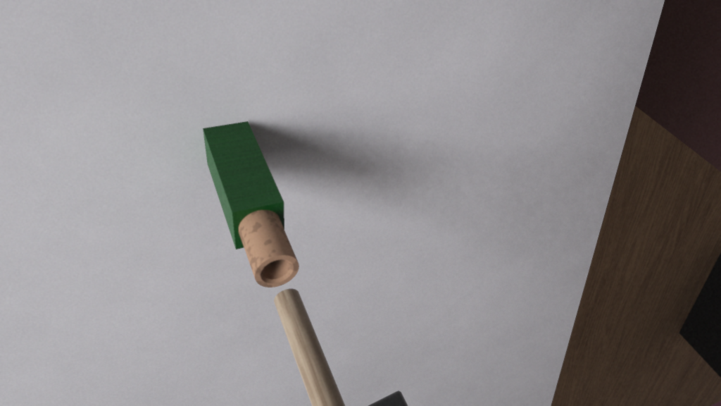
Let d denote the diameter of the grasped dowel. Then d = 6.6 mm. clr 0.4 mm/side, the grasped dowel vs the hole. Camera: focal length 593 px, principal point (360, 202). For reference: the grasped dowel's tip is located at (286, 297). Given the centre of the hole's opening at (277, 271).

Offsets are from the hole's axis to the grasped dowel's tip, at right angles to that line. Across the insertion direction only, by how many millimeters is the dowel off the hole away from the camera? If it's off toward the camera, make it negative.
-0.8 mm

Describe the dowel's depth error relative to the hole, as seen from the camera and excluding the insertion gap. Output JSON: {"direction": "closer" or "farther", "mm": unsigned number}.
{"direction": "closer", "mm": 0.8}
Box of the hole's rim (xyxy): [263, 261, 290, 281]
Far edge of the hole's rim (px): (280, 279)
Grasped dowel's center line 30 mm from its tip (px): (326, 400)
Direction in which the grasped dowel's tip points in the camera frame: [-0.37, -0.63, 0.68]
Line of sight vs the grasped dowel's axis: 52.4°
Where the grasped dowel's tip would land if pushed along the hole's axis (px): (276, 270)
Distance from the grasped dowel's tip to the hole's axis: 0.8 mm
